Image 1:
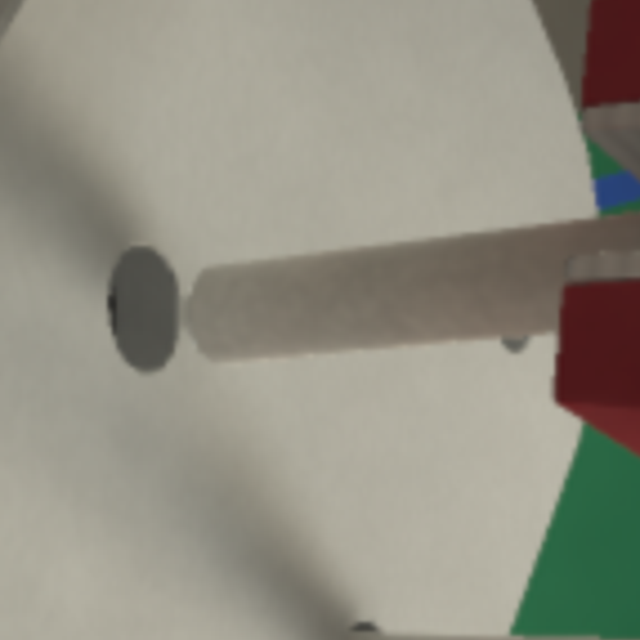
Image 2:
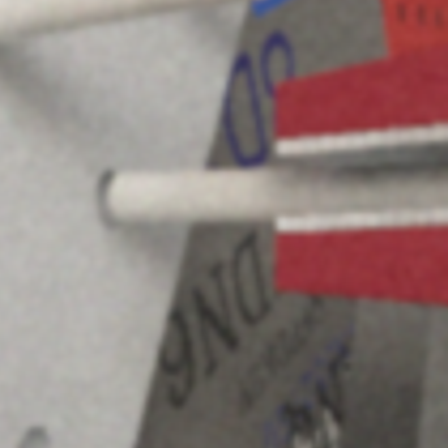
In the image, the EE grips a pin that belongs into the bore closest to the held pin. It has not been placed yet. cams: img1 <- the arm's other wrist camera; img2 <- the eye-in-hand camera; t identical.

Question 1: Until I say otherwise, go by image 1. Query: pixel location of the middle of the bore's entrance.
(145, 307)
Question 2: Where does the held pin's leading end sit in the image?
(202, 316)
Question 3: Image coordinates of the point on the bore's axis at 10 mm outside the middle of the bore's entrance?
(315, 297)
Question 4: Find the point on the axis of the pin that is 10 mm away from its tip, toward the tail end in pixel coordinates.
(374, 298)
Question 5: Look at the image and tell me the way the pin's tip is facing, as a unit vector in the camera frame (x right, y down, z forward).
[-0.80, 0.04, 0.60]
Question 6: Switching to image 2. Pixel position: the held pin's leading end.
(115, 198)
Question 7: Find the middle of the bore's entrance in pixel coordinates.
(111, 199)
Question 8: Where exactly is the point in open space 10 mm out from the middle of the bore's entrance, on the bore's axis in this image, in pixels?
(192, 194)
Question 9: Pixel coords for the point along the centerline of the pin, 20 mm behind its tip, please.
(289, 194)
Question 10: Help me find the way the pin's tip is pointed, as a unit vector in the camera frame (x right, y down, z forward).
[-0.80, -0.04, 0.60]
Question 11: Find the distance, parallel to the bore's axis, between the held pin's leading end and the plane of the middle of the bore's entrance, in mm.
2.0 mm
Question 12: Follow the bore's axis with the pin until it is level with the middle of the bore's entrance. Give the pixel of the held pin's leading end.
(100, 199)
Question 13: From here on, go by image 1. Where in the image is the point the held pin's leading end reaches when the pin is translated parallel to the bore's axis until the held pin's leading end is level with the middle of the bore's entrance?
(170, 318)
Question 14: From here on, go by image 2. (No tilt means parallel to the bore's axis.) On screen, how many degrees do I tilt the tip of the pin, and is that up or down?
3°, down
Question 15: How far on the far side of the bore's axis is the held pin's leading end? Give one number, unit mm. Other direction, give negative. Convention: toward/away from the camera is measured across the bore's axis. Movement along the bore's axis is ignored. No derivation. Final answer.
-2.4
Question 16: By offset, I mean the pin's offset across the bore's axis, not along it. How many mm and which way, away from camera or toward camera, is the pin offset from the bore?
2.4 mm toward the camera.
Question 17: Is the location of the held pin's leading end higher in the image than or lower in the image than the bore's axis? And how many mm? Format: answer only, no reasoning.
0.2 mm higher
